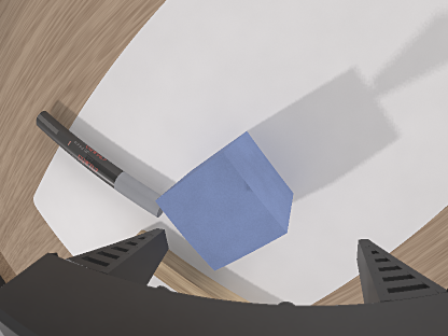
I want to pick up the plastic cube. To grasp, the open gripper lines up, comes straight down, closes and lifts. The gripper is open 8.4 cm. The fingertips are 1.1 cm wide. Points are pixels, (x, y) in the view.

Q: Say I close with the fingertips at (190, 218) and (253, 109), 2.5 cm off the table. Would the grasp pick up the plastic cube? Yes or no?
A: Yes
